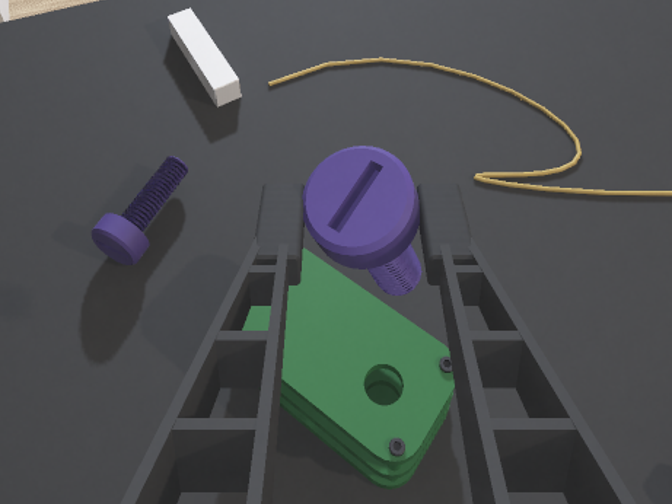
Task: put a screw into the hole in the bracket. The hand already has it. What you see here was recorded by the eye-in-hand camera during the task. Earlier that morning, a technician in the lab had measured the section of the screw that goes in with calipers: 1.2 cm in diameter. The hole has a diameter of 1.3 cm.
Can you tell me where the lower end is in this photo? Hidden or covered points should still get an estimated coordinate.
(397, 272)

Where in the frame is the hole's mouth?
(383, 384)

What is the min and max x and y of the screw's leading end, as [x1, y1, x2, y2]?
[375, 249, 420, 296]

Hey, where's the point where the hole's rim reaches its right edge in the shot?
(403, 387)

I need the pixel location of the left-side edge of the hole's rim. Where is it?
(364, 380)

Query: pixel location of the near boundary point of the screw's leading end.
(396, 296)

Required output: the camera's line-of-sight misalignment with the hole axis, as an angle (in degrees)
20°

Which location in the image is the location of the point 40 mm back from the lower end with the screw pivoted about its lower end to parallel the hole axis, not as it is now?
(409, 177)

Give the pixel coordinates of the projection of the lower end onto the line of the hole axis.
(397, 260)

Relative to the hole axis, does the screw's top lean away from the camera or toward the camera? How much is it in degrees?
Toward, 12°

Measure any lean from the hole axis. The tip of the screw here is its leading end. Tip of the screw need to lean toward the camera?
Yes

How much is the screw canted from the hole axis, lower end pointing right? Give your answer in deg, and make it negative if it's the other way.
12

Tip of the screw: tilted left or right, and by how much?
Right by 12°

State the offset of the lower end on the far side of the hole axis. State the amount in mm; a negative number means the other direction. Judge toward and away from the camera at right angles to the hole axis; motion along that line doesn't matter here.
-3.2

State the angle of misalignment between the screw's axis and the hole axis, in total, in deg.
17°
